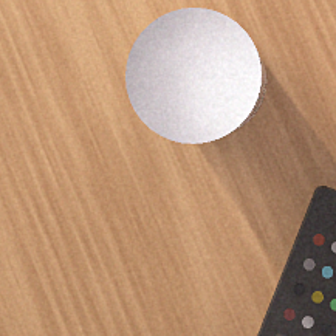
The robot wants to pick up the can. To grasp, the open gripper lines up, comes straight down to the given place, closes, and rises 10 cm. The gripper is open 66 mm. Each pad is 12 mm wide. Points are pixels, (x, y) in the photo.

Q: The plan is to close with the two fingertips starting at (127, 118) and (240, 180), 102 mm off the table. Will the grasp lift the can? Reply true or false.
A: false
